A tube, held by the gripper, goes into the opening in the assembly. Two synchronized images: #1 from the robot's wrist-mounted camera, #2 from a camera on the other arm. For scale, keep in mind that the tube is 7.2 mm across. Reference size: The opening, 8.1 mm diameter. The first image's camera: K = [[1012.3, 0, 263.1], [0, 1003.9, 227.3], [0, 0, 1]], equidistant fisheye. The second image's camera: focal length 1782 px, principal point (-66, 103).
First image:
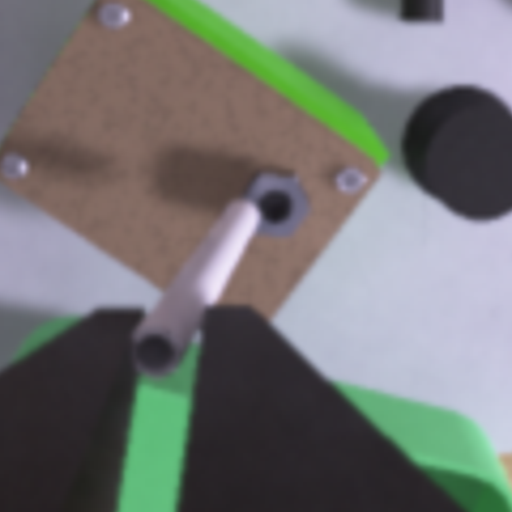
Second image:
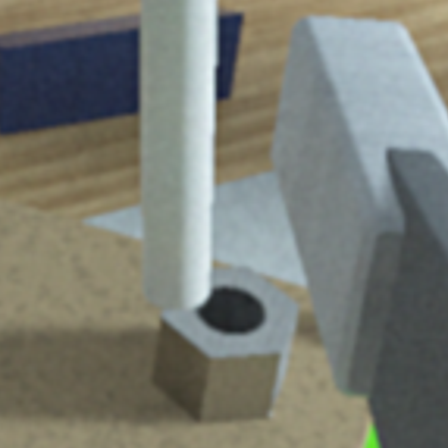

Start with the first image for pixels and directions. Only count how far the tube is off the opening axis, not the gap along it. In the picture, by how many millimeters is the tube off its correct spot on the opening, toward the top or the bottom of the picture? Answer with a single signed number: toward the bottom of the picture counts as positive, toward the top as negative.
+0.9 mm
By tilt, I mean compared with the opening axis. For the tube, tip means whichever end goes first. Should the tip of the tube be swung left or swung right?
It should be swung left.
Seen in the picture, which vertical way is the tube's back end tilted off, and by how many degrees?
Up, 3°
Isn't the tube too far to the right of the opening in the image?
No
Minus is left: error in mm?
-7.5 mm
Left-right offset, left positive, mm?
7.5 mm
